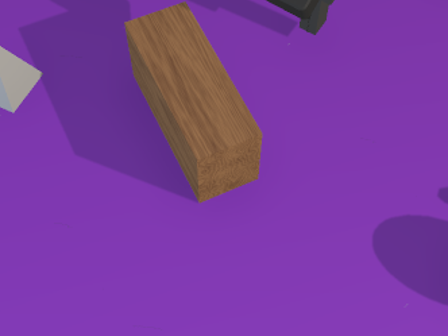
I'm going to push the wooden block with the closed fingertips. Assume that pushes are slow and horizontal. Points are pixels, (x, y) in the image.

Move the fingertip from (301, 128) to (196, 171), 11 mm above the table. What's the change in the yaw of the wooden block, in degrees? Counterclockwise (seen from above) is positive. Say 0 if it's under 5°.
-43
